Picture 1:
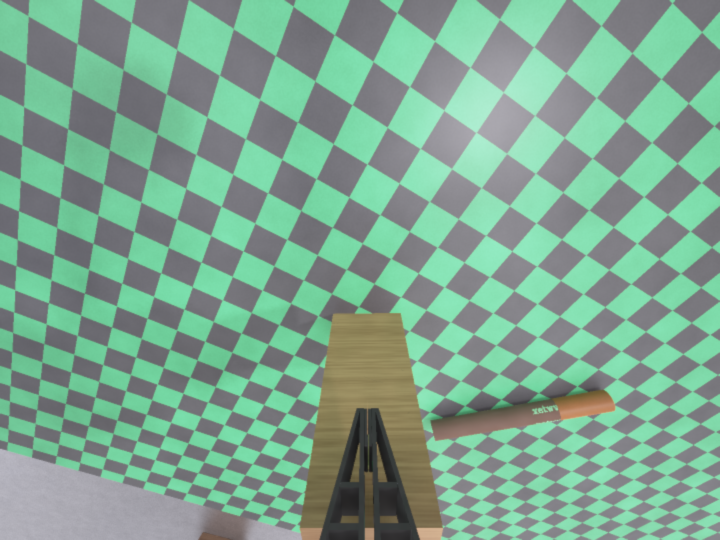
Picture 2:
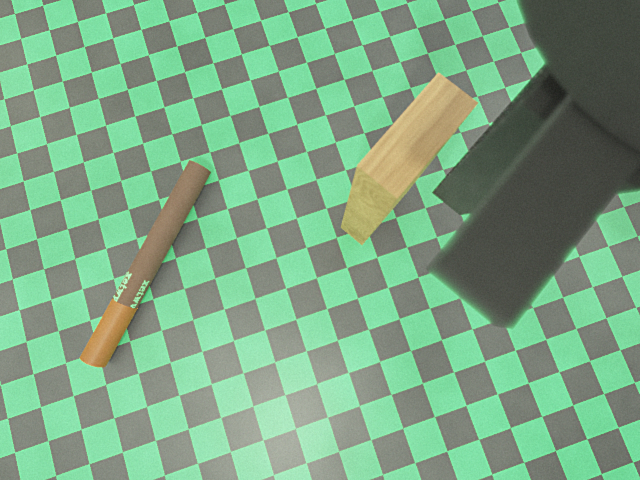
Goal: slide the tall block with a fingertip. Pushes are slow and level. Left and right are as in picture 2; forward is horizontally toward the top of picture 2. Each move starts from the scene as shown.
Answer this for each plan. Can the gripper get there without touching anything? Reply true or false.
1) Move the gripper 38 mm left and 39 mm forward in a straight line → false
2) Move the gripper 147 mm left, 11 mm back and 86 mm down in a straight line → false
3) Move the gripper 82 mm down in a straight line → true
